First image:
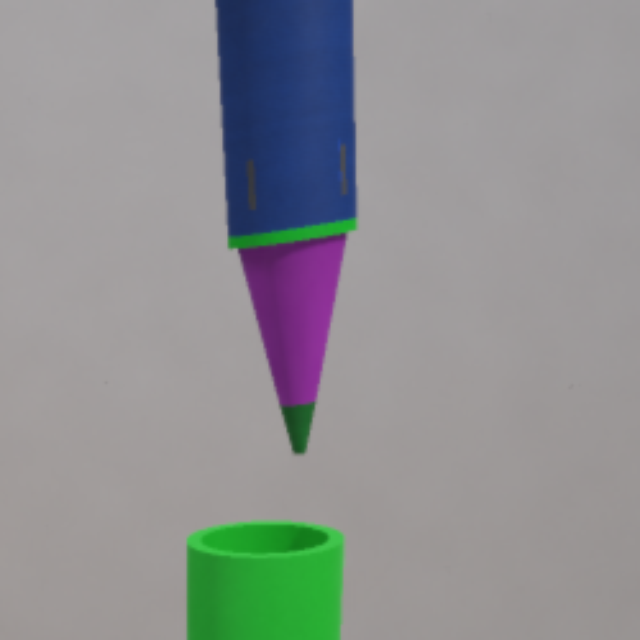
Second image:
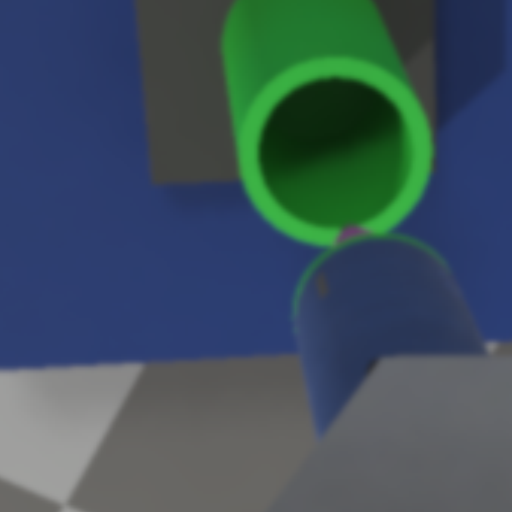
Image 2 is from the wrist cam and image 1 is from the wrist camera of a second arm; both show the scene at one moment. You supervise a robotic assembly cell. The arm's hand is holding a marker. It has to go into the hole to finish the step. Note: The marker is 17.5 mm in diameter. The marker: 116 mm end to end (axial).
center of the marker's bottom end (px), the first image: (299, 453)
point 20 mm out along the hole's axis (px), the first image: (266, 407)
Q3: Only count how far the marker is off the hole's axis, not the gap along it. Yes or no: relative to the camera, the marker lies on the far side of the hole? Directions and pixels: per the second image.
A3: Yes
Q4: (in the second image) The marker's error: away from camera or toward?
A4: Away from the camera.
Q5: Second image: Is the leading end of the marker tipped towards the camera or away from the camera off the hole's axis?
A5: away
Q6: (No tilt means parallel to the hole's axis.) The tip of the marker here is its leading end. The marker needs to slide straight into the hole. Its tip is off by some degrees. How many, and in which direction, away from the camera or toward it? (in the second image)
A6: 4 degrees, away from the camera.
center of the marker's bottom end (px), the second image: (349, 229)
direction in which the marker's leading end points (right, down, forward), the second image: [-0.17, -0.46, 0.87]
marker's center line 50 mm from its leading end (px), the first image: (286, 92)
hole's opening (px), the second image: (336, 154)
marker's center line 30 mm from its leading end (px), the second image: (377, 313)
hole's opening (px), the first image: (264, 538)
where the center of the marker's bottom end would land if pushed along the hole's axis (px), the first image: (297, 536)
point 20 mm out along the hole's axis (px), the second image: (352, 210)
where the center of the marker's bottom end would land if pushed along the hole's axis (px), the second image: (339, 193)
